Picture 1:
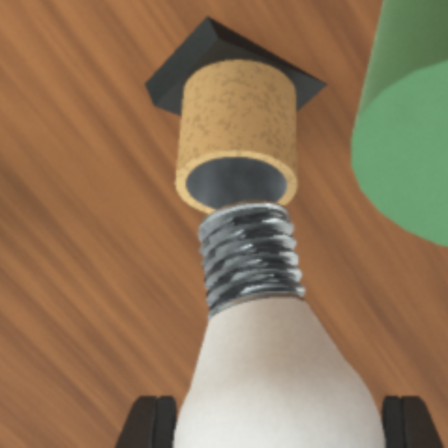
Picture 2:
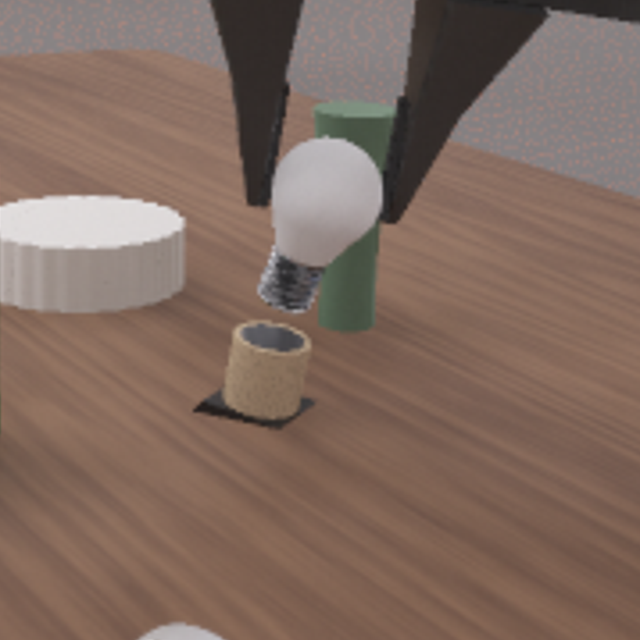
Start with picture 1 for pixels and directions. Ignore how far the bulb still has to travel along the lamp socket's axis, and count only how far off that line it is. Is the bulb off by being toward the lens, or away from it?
Toward the lens, 4 mm.
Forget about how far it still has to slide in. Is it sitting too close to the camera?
Yes
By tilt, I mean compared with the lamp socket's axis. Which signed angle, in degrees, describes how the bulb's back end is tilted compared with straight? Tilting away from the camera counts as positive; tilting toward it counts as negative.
+6.5°
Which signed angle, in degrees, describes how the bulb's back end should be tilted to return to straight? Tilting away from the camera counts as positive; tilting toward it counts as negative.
-6.5°
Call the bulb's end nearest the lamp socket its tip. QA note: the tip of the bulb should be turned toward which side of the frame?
Right
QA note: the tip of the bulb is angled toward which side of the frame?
Left
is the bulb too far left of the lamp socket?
no
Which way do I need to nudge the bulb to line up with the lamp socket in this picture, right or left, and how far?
Left, 1 mm
